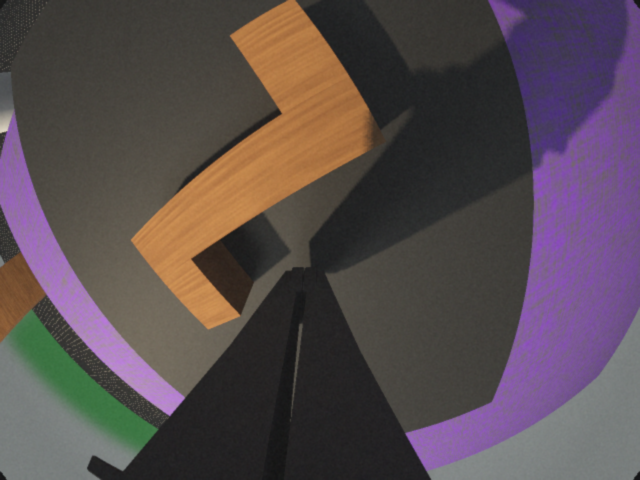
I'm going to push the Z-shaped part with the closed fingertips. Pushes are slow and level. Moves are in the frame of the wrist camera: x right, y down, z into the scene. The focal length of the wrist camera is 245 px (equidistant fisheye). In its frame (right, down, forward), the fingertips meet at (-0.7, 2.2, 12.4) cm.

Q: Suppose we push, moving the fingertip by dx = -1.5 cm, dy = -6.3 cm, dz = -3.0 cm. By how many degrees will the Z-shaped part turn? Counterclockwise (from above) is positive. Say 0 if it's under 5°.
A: 13

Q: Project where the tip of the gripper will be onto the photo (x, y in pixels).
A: (265, 141)

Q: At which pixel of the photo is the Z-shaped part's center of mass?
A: (238, 186)
